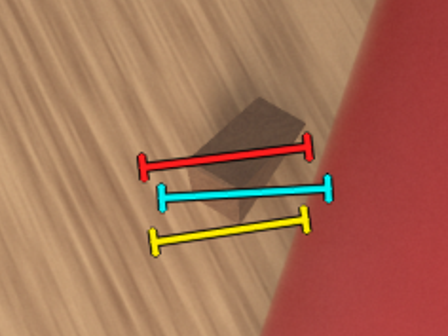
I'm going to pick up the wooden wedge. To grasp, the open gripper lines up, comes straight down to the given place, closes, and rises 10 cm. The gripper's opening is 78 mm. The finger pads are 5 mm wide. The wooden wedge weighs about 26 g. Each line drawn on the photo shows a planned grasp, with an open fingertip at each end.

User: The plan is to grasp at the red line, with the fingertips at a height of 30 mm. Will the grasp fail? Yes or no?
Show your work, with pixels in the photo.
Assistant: Open fingertips: (143, 167) and (308, 147)
Way in: clear.
The fingers overlap it by 13 mm from their tips.
They meet a corner or a slope.
That's too steep for friction to hold.
Answer: Yes
